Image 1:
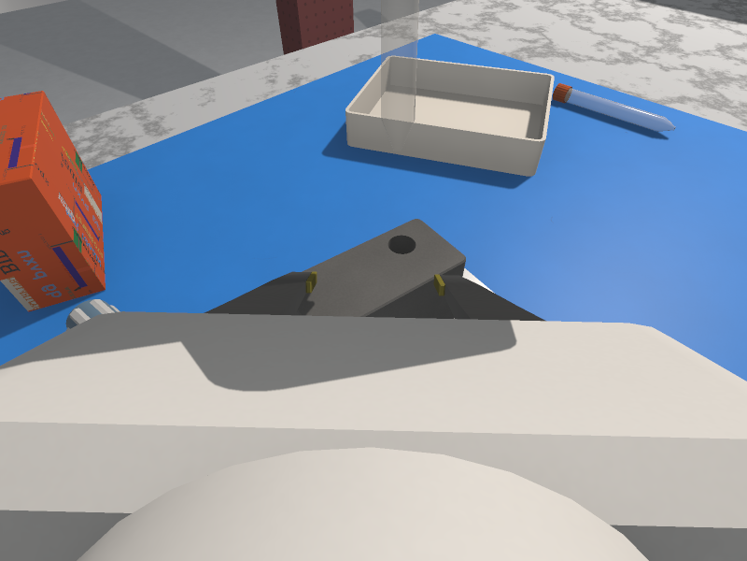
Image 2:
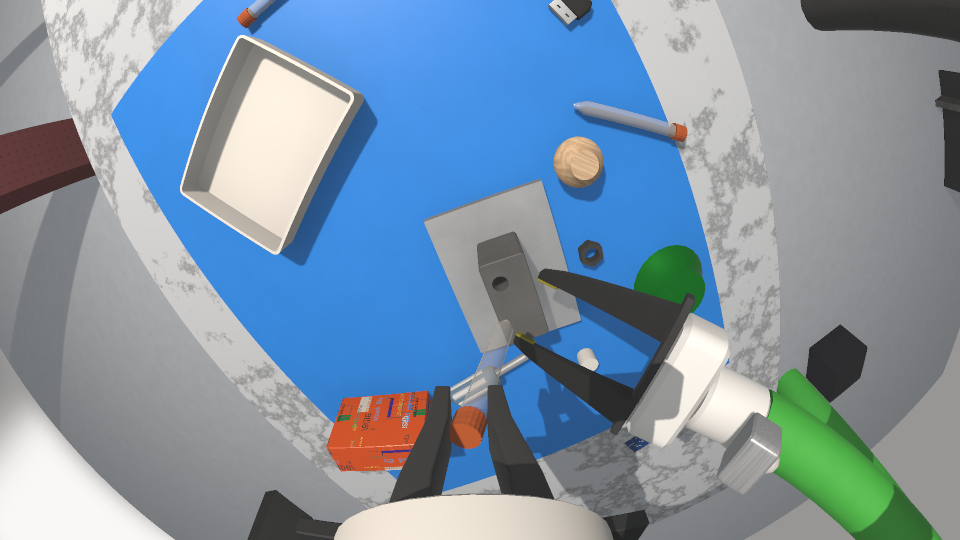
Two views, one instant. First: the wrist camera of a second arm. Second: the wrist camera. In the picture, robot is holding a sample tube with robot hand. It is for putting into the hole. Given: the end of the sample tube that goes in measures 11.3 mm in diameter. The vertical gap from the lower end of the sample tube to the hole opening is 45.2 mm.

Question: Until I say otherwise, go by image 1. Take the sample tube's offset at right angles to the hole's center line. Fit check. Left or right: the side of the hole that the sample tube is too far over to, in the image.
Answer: Left
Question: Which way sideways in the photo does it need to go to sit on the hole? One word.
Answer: right
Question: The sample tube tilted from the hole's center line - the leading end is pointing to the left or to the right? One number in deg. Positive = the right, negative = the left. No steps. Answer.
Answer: 1
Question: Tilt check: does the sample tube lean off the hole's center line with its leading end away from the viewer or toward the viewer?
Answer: Toward
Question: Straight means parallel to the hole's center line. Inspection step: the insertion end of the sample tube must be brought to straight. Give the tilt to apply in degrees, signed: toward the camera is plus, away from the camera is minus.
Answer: -16°
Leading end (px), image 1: [397, 150]
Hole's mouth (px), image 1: [401, 244]
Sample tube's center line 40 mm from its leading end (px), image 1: [399, 17]
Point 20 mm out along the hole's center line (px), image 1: [403, 206]
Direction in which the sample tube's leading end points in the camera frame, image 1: [0.01, 0.86, 0.52]
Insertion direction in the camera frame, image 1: [0.01, 0.68, 0.73]
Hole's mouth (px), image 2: [500, 284]
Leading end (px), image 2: [506, 321]
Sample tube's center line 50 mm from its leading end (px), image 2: [490, 367]
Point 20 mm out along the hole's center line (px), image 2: [503, 297]
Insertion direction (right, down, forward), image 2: [-0.04, -0.41, 0.91]
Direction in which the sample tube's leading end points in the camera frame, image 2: [0.22, -0.33, 0.92]
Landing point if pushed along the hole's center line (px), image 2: [500, 288]
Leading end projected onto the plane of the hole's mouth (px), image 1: [394, 246]
